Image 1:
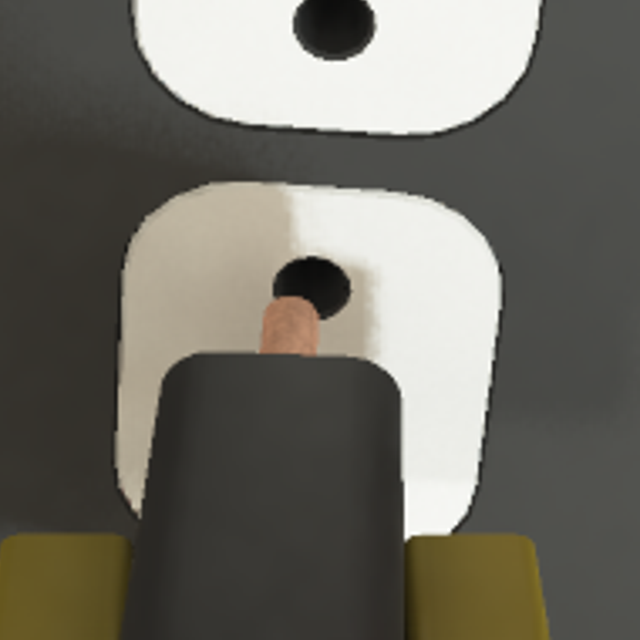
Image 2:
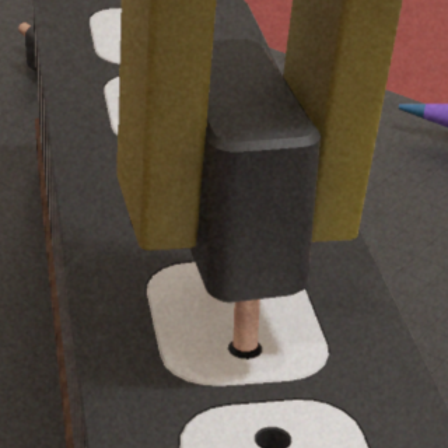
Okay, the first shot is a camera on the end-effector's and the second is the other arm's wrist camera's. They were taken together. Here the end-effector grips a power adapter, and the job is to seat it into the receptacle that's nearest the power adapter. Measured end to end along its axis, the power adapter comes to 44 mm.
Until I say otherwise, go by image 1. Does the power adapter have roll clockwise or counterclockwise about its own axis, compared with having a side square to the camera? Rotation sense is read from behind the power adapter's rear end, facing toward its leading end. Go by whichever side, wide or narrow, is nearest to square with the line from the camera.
Counterclockwise
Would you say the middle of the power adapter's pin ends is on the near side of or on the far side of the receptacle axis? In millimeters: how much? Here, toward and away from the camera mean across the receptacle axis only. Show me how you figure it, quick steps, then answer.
Image 1: leading end at [290, 411], receptacle at [303, 384]
Image 2: leading end at [232, 314], receptacle at [235, 317]
Let g be the gap along the axis, d the offset away from image 1's camera, and s the offset to the right in image 1
s ≈ -1.0 mm
In image 1 it looks 2.1 mm out along the axis: 0.63 g + 0.78 d = 2.1
In image 2 it looks 0.5 mm out along the axis: 0.81 g - 0.57 d + 0.16 s = 0.5
Solving: g = 1.7 mm, d = 1.3 mm
Answer: 1.3 mm to the far side
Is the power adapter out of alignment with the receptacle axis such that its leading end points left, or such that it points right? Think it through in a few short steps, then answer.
Leading end at [290, 411]
20 mm back along its center line: [277, 595]
If it were straight, that would be at [285, 596]
The difference has a component of 7.7 px left
At about 13.95 px/mm, that's 7.7 / 13.95 = 0.6 mm
Its rear end leans asin(0.6 / 20) = 2° that way, so its leading end points right
Answer: Right
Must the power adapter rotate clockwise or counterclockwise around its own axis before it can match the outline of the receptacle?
Clockwise
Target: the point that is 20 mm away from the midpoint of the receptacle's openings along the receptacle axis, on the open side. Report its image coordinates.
[300, 565]
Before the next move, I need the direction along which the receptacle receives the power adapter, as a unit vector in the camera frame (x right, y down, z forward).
[0.03, -0.40, 0.92]
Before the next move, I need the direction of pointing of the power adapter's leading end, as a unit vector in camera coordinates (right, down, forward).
[0.06, -0.40, 0.92]
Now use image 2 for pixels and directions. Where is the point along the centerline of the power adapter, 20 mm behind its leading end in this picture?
[235, 219]
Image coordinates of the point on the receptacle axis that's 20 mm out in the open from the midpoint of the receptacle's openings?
[241, 224]
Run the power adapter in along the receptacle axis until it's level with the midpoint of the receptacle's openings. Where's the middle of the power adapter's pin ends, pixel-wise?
[231, 321]
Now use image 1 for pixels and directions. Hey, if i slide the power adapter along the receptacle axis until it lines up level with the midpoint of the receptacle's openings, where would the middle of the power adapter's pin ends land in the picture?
[291, 397]
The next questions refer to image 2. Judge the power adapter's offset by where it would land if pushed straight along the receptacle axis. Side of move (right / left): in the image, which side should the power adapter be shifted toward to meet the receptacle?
Right
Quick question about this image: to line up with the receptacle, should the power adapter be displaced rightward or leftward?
It should be displaced rightward.
